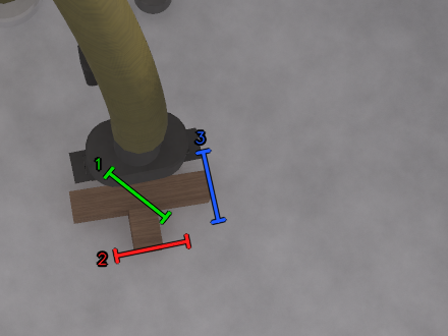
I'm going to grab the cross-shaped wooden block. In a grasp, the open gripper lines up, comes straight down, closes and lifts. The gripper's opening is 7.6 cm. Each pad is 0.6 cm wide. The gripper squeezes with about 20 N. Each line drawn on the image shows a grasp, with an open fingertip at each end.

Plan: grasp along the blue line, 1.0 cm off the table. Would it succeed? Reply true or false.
false
